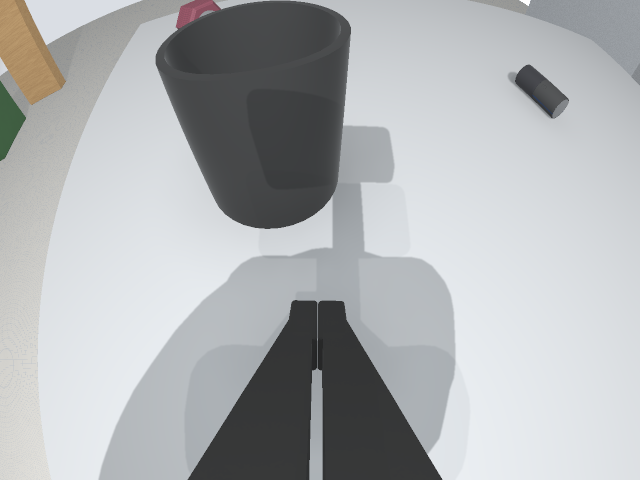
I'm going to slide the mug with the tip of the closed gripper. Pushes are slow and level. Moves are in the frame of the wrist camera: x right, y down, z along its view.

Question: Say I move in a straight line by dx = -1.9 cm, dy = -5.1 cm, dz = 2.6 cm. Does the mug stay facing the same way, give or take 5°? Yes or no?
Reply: Yes

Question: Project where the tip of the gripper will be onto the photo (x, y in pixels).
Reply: (278, 195)

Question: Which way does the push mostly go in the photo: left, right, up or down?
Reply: up

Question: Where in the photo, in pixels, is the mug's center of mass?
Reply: (258, 117)

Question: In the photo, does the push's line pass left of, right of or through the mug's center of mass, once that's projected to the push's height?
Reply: Through it
